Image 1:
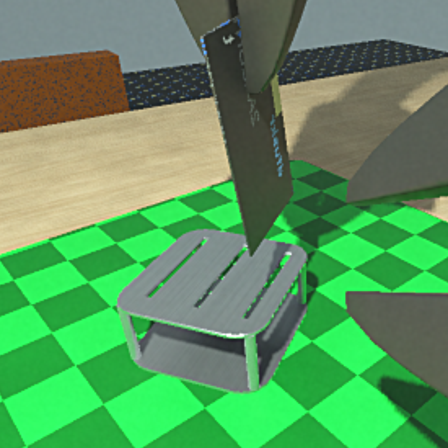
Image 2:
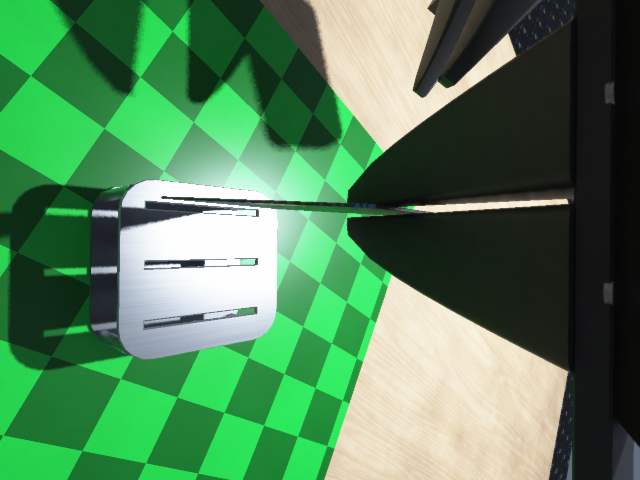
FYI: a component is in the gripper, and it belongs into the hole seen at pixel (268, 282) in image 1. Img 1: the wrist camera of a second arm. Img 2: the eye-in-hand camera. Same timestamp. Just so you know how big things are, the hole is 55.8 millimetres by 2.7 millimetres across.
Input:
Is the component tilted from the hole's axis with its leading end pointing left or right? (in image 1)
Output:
right
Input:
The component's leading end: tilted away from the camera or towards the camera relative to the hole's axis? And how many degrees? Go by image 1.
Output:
3.2° away
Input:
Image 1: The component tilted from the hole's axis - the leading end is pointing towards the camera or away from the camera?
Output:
away
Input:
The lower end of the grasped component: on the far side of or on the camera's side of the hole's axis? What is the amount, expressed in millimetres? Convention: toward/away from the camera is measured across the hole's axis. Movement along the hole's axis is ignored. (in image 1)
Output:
7.6 mm to the far side
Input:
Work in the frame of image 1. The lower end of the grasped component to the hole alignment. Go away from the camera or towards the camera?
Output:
towards
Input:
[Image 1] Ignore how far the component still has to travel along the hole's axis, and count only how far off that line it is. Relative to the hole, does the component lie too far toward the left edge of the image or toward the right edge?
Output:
It lies too far toward the right edge.
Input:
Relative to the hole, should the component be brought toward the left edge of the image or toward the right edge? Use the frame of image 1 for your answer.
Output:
It should be brought toward the left edge.
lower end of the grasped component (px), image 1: (273, 222)
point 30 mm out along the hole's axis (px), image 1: (265, 227)
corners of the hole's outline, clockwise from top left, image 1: (286, 252), (290, 253), (247, 317), (241, 316)
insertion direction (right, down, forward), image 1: [-0.01, 0.82, 0.58]
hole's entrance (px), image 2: (207, 209)
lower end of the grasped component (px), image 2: (225, 203)
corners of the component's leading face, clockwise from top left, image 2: (164, 196), (272, 206), (272, 208), (164, 199)
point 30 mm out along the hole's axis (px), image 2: (246, 205)
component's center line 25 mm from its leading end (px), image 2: (269, 205)
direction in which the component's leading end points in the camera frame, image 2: [-0.77, -0.09, 0.63]
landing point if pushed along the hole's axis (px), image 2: (190, 207)
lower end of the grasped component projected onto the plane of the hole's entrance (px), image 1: (276, 273)
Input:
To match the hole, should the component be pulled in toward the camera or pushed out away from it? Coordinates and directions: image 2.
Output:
Pushed out
